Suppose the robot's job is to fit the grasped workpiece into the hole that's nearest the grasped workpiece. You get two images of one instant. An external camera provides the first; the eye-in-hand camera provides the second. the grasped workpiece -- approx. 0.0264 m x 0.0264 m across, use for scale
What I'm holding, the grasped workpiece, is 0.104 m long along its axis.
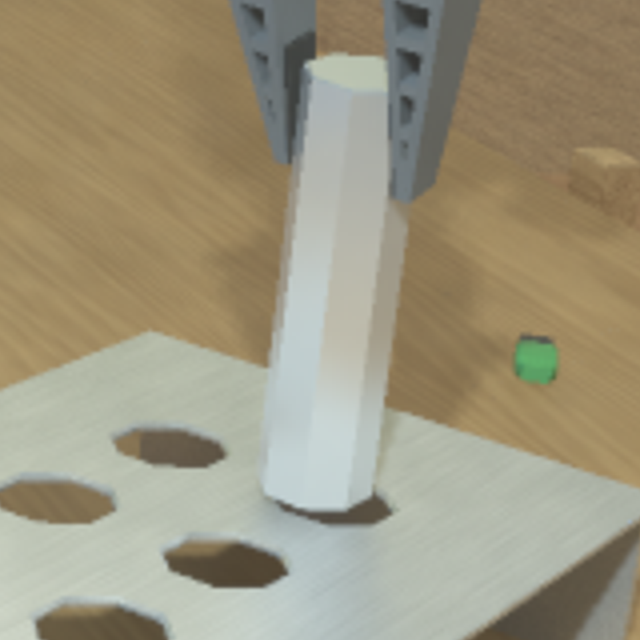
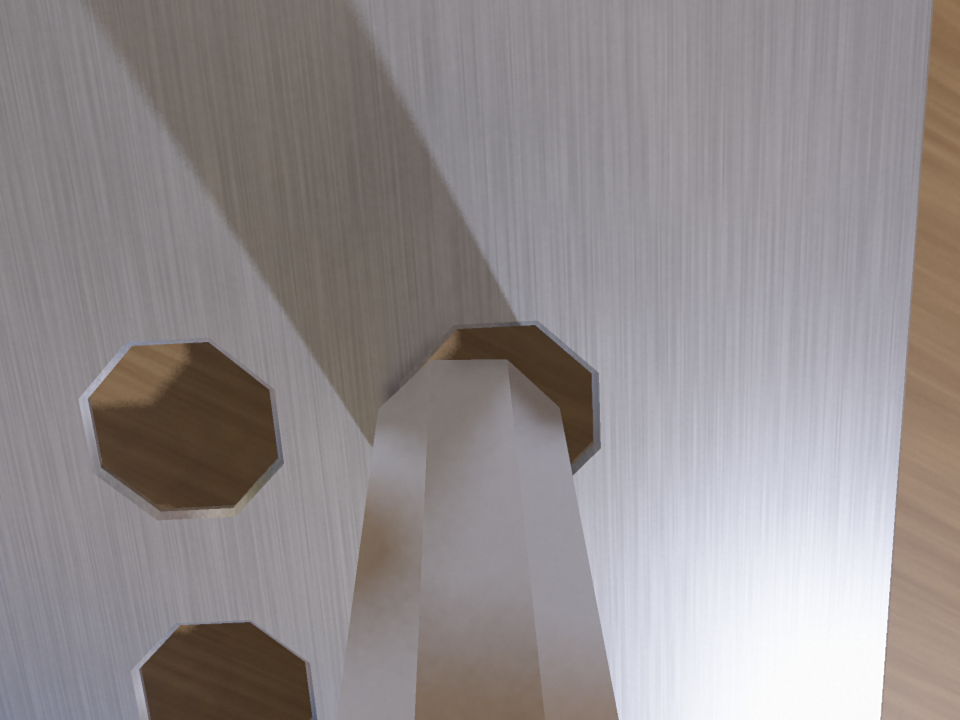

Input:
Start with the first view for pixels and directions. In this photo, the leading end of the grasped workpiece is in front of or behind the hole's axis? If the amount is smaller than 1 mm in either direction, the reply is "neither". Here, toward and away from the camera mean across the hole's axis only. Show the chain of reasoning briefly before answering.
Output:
The first view: tip at [313, 486], hole at [334, 500]
The second view: tip at [469, 439], hole at [501, 415]
Let g be the gap along the axis, d the offset away from the first view's camera, and s the offset to the right in the first view
s ≈ -5.4 mm
In the first view it looks 2.6 mm out along the axis: 0.92 g + 0.39 d = 2.6
In the second view it looks 3.5 mm out along the axis: 0.4 g - 0.79 d - 0.47 s = 3.5
Solving: g = 2.8 mm, d = 0.2 mm
Answer: neither
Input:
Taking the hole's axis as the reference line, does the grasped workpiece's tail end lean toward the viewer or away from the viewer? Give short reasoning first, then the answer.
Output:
If it were straight, the grasped workpiece would be seen about 67° from end-on
It's seen about 64° from end-on
Its tail end leans 67 - 64 = 3° toward the viewer, so its tip points away from the viewer
Answer: Toward
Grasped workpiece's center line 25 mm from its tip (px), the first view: [325, 393]
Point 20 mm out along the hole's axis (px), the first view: [344, 423]
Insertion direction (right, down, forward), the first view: [-0.13, 0.92, 0.37]
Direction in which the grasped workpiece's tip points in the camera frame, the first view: [-0.13, 0.89, 0.43]
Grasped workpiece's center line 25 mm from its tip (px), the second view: [471, 529]
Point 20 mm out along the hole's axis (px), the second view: [501, 475]
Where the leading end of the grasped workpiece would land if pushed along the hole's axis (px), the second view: [469, 432]
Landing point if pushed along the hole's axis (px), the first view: [312, 497]
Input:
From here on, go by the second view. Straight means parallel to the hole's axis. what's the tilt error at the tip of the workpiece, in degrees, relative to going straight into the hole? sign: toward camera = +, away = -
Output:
+3°
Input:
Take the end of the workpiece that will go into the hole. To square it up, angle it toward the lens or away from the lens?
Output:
Away from the lens
